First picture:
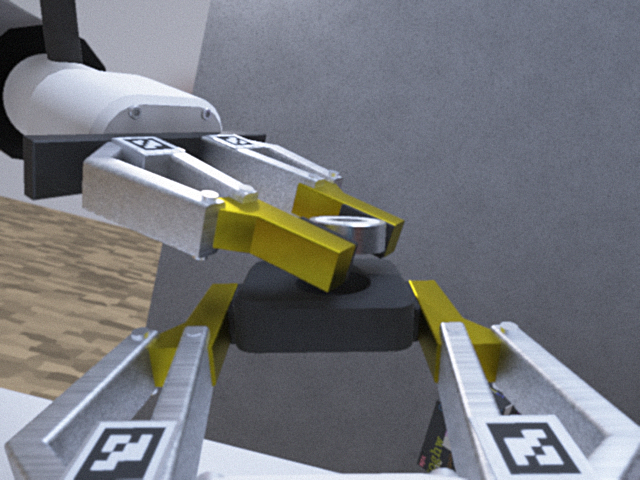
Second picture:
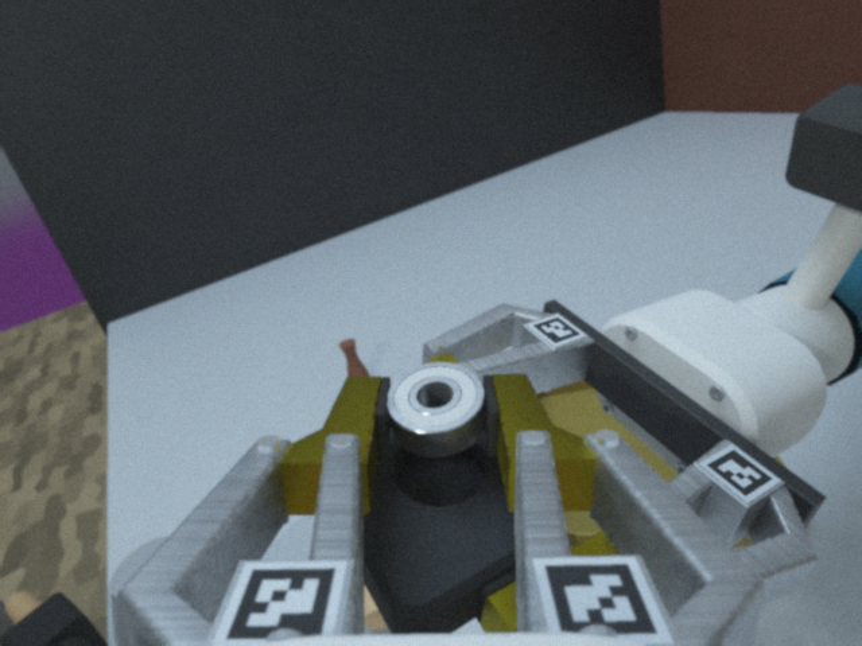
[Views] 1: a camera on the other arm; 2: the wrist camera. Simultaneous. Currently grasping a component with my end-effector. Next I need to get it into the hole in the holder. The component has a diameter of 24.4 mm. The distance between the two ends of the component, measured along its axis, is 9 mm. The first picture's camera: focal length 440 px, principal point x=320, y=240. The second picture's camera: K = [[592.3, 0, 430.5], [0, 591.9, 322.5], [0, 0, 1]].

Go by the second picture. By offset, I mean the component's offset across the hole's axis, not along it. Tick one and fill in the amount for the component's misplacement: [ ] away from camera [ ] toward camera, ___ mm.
Away from camera, 4.8 mm
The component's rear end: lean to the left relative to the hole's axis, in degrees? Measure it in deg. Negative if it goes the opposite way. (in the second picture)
6.1
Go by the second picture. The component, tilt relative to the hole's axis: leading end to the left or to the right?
right
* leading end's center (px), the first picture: x=346, y=247
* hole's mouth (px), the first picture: x=333, y=281
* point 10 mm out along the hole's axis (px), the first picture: x=333, y=252
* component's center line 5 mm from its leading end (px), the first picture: x=346, y=232
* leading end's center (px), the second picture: x=439, y=419
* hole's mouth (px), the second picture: x=439, y=465
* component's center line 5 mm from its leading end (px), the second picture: x=436, y=405
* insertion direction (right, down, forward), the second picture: [0.02, 0.79, 0.61]
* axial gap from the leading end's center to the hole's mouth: 12.4 mm
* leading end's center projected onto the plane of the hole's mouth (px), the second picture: x=439, y=451
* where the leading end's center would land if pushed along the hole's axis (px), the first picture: x=346, y=284
